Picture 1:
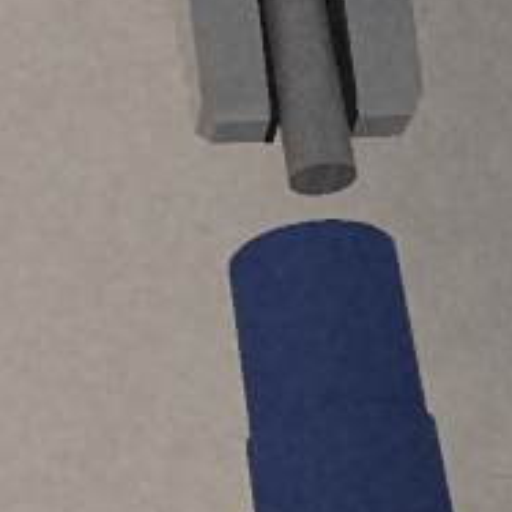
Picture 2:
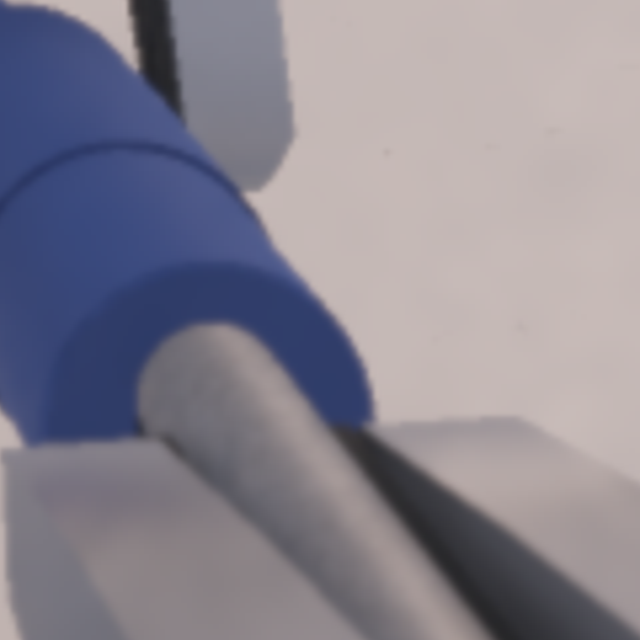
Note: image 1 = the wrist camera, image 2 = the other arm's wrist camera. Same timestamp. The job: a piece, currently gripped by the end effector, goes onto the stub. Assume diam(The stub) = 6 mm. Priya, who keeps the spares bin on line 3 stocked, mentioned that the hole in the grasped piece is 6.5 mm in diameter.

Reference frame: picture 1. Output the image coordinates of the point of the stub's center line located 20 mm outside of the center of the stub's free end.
(359, 396)
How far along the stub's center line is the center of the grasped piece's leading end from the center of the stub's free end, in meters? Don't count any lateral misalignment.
0.0056 m
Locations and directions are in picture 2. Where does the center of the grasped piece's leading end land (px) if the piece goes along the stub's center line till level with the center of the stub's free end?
(245, 486)
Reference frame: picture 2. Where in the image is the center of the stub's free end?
(210, 398)
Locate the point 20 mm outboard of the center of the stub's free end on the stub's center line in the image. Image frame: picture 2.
(102, 241)
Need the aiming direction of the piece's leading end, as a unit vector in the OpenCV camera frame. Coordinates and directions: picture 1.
[-0.07, -0.86, 0.50]
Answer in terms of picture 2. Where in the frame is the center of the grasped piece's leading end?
(210, 434)
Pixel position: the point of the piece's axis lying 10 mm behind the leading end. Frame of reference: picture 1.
(328, 362)
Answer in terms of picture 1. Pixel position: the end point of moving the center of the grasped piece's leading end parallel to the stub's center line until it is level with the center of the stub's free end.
(301, 199)
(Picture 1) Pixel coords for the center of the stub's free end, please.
(322, 179)
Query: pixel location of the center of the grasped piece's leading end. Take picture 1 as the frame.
(311, 255)
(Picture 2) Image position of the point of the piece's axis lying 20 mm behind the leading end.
(105, 278)
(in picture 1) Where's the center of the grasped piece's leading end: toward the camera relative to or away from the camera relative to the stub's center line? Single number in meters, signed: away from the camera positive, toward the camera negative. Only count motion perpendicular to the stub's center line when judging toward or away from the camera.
0.0033
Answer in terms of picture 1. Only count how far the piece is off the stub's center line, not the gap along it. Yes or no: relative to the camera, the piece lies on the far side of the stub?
Yes
